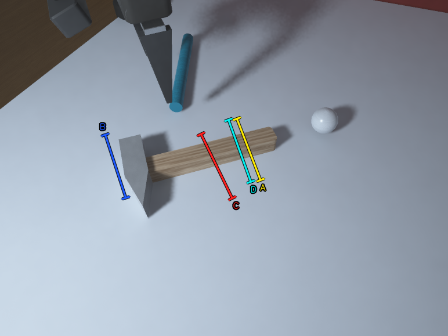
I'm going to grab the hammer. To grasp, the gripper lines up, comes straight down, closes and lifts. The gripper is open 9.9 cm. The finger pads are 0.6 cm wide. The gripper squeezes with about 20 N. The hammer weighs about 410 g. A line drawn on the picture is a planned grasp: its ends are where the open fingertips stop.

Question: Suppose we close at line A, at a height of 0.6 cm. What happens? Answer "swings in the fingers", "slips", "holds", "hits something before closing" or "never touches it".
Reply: swings in the fingers
